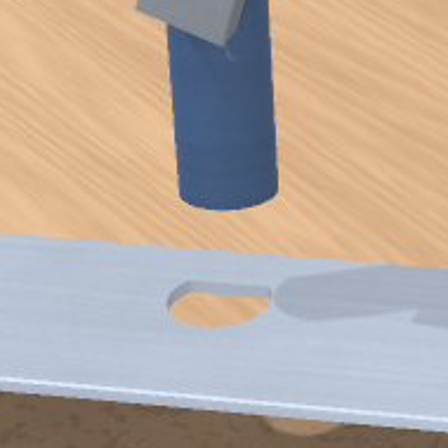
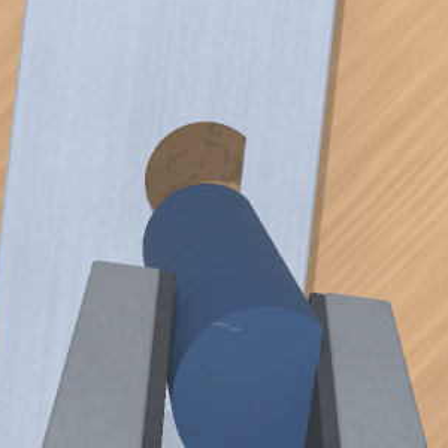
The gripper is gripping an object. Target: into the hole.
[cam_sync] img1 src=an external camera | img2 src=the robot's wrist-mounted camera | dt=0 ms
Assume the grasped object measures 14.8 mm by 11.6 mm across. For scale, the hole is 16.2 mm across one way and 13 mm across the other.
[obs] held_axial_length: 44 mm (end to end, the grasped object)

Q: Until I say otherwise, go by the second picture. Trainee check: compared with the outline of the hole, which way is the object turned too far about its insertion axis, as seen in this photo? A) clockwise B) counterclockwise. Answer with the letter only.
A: A
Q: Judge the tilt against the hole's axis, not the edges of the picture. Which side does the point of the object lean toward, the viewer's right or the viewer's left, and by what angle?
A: The viewer's left, 4.6°
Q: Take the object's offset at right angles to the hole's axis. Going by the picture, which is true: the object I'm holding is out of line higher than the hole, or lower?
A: lower
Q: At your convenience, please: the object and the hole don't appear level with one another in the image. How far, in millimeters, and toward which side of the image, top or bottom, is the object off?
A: Toward the bottom, 3 mm
